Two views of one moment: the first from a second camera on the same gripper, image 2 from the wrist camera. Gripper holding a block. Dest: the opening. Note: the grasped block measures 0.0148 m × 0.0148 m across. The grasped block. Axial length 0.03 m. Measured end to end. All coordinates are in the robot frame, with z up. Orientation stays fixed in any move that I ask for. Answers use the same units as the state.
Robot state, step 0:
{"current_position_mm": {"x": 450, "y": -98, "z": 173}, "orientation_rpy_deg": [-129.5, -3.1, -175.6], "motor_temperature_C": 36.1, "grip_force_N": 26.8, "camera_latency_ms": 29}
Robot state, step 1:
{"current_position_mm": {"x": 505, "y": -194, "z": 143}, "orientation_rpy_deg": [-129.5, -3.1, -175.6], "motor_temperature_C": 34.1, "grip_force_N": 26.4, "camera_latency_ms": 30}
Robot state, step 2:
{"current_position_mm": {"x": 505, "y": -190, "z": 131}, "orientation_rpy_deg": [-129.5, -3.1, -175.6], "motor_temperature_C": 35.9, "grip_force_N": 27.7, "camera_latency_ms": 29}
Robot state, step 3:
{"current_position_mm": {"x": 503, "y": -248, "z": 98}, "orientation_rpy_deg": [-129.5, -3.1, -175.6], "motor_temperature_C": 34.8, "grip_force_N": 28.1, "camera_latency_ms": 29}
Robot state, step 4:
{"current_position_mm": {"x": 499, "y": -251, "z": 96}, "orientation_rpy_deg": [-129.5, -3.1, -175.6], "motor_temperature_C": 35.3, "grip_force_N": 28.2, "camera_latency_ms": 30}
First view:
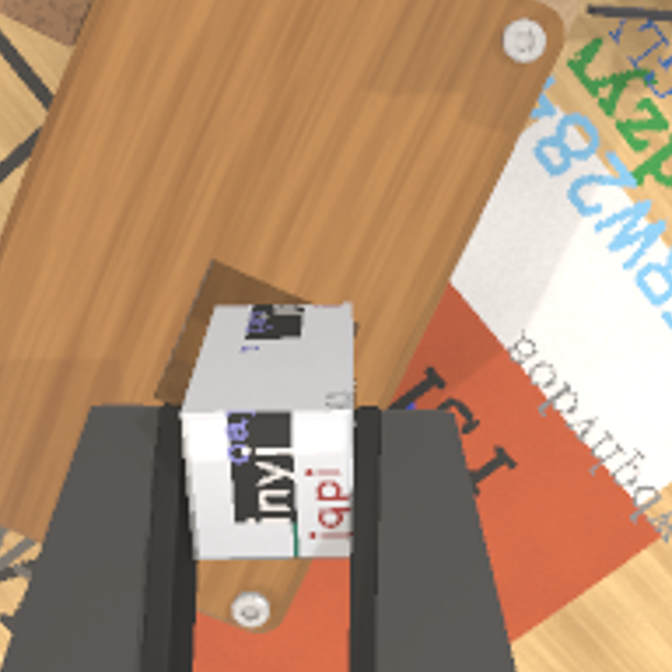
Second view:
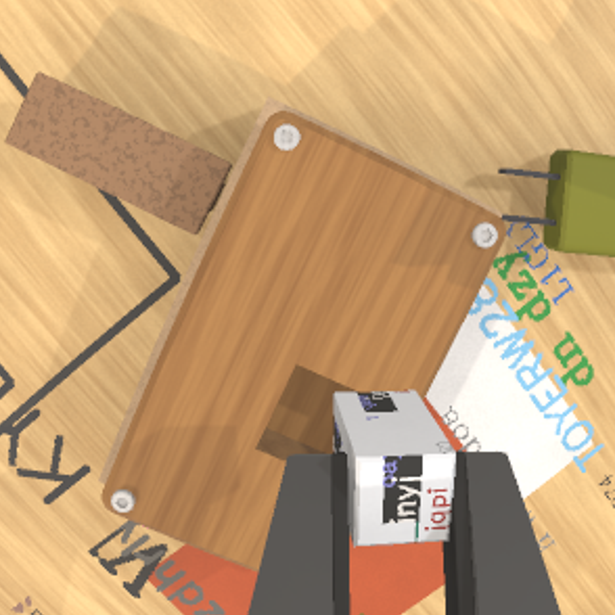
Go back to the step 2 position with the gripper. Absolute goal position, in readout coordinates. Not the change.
{"x": 505, "y": -190, "z": 131}
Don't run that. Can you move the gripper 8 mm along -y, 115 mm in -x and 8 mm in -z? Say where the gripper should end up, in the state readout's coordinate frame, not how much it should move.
{"x": 384, "y": -259, "z": 88}
